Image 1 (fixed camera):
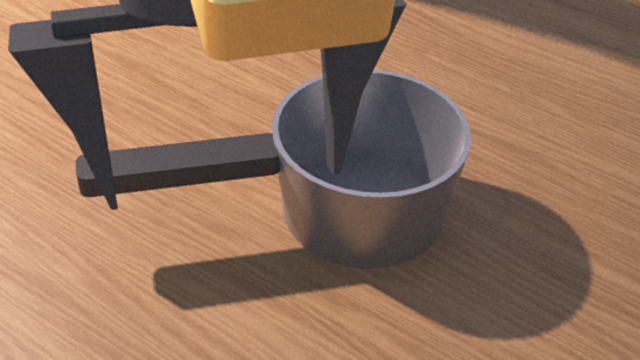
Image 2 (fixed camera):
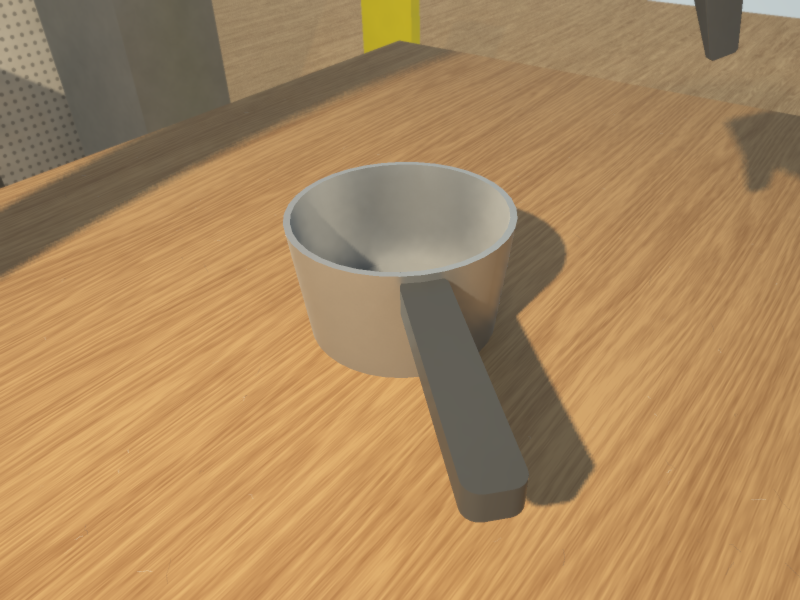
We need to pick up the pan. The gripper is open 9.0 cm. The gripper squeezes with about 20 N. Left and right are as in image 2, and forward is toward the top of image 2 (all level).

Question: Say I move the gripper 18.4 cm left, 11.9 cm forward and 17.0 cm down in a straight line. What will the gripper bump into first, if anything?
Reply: The pan
